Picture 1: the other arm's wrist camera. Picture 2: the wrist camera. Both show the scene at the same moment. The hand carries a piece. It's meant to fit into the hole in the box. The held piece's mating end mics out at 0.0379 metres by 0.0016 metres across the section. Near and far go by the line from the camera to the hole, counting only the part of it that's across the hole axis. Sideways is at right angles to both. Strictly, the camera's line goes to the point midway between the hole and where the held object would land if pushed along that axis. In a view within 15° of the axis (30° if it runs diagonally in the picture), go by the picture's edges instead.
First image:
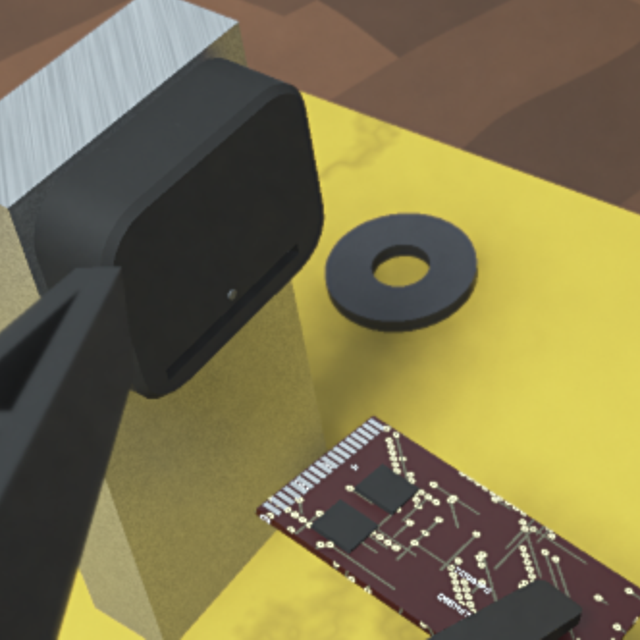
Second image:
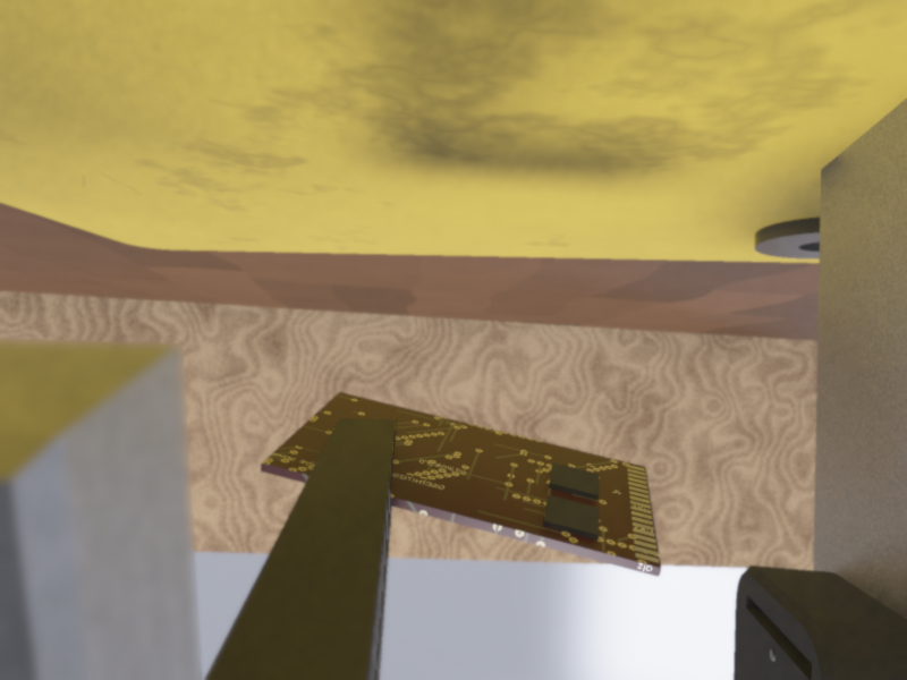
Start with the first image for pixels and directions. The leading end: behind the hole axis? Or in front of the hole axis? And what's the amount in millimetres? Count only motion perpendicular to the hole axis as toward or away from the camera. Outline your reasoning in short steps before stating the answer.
The first image: leading end at [316, 462], hole at [235, 309]
The second image: leading end at [651, 514], hole at [774, 631]
Let g be the gap along the axis, d the offset away from the first image's camera, and s the offset downward in the first image
s ≈ 19.1 mm
In the first image it looks 27.1 mm out along the axis: 0.84 g + 0.54 d - 0.02 s = 27.1
In the second image it looks -17.7 mm across the axis (down is positive): -0.97 d - 0.24 s = -17.7
Solving: g = 24.0 mm, d = 13.5 mm
Answer: Behind, 13.5 mm
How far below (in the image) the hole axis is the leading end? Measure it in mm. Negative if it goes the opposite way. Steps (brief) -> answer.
Leading end at [316, 462], hole at [235, 309]
Gap along the axis ≈ 24.1 mm
Pushed straight in, it lands at [222, 412]
Its miss has a component of 98.2 px toward the bottom of the picture
Scale that way ≈ 5.15 px/mm
Offset = 98.2 / 5.15 = 19.1 mm
Answer: +19.1
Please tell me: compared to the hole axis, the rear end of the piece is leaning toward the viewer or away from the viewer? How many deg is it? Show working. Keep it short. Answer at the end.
If it were straight, the piece would be seen about 62° from end-on
It's seen about 71° from end-on
Its rear end leans 71 - 62 = 9° away from the viewer, so its leading end points toward the viewer
Answer: Away, 9 degrees
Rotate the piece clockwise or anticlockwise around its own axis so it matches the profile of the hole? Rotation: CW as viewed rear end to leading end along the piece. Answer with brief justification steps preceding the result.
Across its leading end, its midline runs from [255, 510] to [372, 417]
Matched to the hole, that would run from [252, 531] to [376, 397]
So it's rolled about 19° clockwise
Answer: Anticlockwise
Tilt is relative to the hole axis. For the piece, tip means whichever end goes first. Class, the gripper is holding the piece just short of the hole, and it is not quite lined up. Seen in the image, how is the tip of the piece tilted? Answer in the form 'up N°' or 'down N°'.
up 6°
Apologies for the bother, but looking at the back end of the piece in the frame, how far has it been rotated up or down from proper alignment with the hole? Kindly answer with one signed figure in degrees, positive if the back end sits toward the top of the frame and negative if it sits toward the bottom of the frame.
-6°
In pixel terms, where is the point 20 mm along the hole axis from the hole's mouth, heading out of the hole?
[315, 348]
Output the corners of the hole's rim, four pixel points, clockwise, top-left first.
[165, 370], [297, 242], [299, 253], [169, 380]
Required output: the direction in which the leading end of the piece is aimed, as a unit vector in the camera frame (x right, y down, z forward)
[-0.82, -0.47, 0.33]
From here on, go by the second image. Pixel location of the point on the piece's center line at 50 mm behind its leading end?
[387, 447]
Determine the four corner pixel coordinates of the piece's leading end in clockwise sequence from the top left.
[646, 466], [662, 568], [659, 577], [644, 473]
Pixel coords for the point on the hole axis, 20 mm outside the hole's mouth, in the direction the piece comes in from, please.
[663, 620]
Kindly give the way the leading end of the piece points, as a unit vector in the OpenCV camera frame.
[0.97, 0.22, -0.14]
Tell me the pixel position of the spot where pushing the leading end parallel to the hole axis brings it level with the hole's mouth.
[793, 525]
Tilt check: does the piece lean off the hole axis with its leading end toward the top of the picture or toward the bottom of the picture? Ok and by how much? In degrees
Down, 10 degrees
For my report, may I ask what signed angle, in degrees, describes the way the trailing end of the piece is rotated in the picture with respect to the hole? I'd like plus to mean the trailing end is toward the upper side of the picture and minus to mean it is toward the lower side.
+10°
